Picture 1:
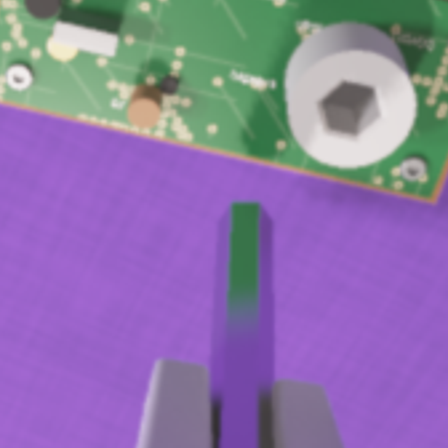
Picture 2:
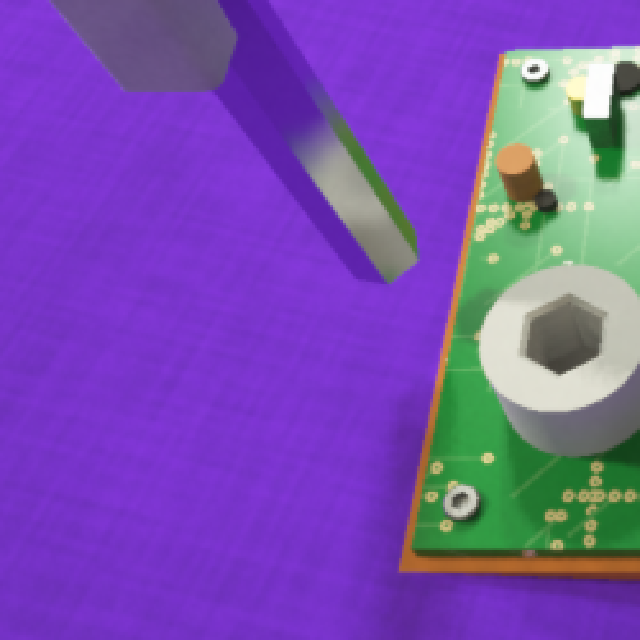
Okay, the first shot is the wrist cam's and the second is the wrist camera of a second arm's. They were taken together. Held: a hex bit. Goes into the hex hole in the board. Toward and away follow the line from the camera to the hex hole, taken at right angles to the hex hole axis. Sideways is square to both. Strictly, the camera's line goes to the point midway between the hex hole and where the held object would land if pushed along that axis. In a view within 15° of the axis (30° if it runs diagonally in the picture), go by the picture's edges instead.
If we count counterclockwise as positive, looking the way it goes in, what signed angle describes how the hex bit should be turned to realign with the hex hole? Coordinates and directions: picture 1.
-16°
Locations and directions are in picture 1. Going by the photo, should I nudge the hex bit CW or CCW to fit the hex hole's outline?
Nudge it 16° CW.
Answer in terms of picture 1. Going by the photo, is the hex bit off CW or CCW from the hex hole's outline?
It's off 16° CCW.
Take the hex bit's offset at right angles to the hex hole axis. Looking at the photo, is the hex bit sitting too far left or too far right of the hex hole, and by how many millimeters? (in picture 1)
Too far left, 19 mm
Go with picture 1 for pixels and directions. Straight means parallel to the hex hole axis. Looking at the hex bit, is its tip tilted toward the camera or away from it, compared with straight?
toward
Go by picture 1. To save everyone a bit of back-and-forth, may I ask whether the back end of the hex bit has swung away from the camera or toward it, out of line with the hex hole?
Away
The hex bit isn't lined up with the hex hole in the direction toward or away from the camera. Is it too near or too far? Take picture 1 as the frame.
Too far
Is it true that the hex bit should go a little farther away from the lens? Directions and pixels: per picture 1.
No
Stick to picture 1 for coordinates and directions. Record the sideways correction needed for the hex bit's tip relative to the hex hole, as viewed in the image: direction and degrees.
Left, 2°
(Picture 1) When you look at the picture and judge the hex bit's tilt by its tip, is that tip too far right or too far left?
The tip is too far right.
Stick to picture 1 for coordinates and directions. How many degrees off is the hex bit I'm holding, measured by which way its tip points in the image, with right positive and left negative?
2°
